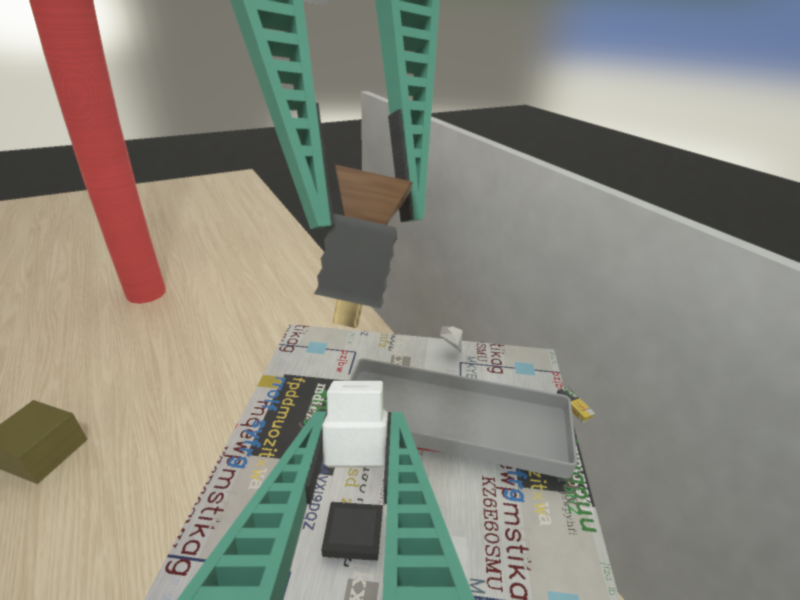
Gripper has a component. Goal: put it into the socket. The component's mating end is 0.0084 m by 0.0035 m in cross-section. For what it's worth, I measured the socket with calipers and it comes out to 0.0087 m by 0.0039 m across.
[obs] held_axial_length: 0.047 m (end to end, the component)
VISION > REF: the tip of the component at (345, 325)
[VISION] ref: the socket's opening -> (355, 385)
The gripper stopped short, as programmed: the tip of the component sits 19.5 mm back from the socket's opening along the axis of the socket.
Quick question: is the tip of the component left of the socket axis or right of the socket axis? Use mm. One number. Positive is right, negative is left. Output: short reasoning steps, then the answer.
Tip at (345, 325), socket at (355, 385)
Gap along the axis ≈ 19.5 mm
Pushed straight in, it lands at (345, 385)
Its miss has a component of 10.3 px left
Scale that way ≈ 3.16 px/mm
Offset = 10.3 / 3.16 = 3.3 mm
Final answer: -3.3
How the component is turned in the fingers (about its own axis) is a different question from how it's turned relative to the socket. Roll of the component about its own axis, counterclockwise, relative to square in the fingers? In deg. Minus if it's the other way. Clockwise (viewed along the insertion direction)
-33
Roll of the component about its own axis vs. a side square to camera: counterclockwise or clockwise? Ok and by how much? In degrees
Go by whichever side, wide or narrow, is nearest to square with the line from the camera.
6° clockwise
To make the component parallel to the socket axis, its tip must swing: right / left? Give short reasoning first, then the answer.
Tip at (345, 325)
30 mm back along its center line: (364, 231)
If it were straight, that would be at (344, 229)
The difference has a component of 20.3 px right
At about 3.25 px/mm, that's 20.3 / 3.25 = 6.2 mm
Its back end leans asin(6.2 / 30) = 12° that way, so its tip points left
Final answer: Right
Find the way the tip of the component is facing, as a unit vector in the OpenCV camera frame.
[-0.21, 0.97, 0.10]
